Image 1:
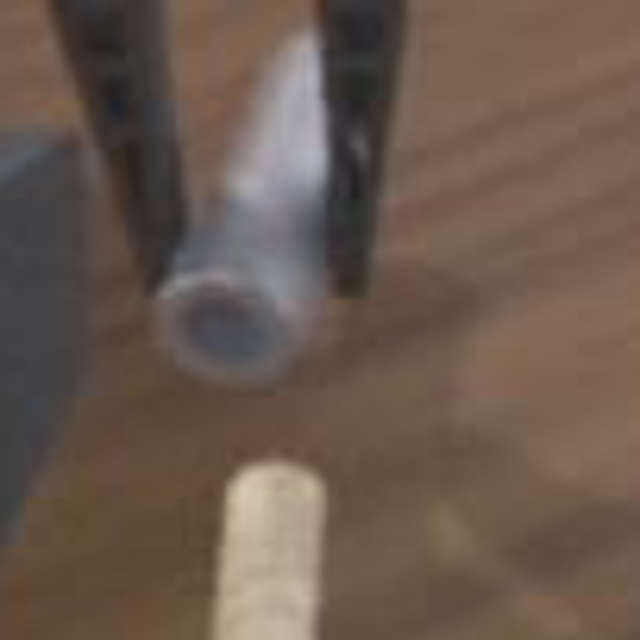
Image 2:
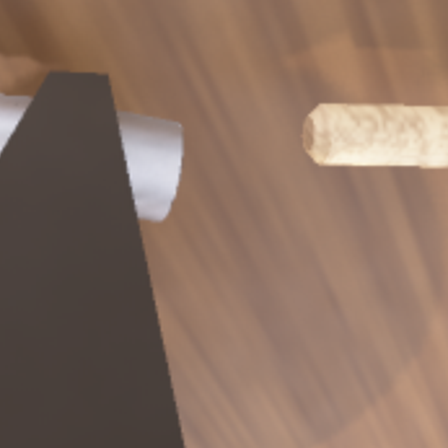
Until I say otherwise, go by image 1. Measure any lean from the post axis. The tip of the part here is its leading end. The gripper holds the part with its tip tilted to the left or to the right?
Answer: The tip is tilted to the left.
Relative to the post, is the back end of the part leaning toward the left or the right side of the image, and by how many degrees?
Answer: Toward the right side, 11 degrees
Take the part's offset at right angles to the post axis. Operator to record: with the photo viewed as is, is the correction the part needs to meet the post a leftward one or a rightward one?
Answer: Rightward
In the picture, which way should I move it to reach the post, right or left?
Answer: right
